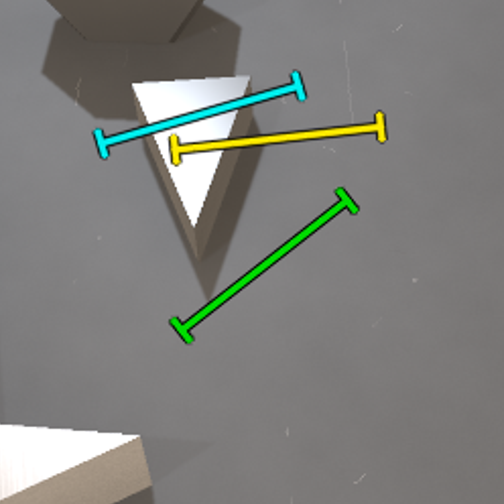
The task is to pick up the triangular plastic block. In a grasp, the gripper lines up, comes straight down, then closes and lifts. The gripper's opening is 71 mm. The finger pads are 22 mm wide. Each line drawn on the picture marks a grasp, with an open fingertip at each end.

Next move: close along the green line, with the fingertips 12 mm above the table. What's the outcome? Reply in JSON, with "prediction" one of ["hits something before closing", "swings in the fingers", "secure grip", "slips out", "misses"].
{"prediction": "misses"}
